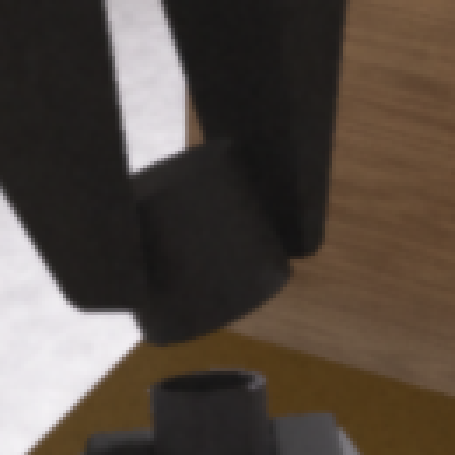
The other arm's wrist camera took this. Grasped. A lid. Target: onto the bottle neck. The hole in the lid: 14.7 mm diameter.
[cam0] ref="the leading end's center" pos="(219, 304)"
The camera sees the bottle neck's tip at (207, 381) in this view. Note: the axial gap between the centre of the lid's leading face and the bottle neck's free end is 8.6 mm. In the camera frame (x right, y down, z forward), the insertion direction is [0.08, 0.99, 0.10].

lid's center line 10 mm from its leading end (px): (181, 227)
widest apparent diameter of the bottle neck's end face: 116 px
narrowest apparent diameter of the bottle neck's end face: 24 px
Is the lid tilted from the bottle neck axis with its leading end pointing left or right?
right
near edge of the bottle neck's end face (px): (208, 394)
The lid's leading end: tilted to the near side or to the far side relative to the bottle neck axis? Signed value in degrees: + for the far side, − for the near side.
7.8
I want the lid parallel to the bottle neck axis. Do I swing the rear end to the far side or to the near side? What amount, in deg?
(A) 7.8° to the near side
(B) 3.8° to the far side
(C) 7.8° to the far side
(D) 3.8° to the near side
C
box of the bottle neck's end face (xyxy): [149, 368, 265, 395]
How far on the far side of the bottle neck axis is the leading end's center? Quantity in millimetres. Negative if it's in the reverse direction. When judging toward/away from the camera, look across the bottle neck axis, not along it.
1
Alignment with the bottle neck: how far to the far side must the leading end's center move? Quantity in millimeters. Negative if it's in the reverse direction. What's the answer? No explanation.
-1
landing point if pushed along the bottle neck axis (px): (225, 378)
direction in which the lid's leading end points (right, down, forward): [0.42, 0.88, 0.24]
